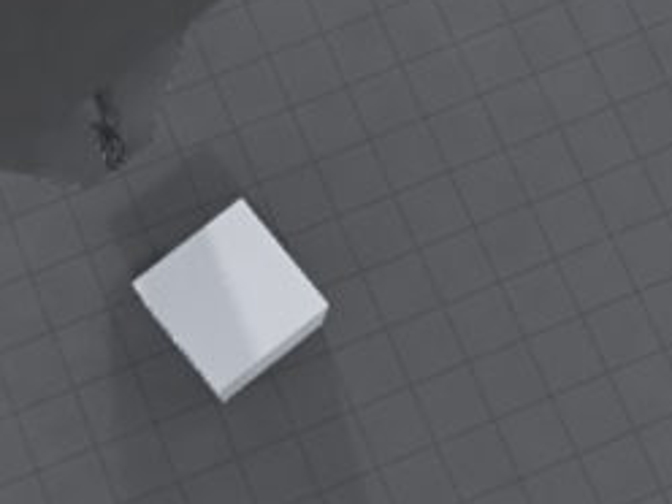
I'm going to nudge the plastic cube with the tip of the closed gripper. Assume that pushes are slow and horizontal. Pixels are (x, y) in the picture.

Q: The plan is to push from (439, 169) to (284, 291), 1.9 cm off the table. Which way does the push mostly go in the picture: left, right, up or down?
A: left

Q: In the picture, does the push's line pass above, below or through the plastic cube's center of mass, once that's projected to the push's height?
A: Below it

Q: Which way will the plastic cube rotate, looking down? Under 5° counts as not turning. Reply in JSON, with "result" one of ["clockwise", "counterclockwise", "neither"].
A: {"result": "clockwise"}
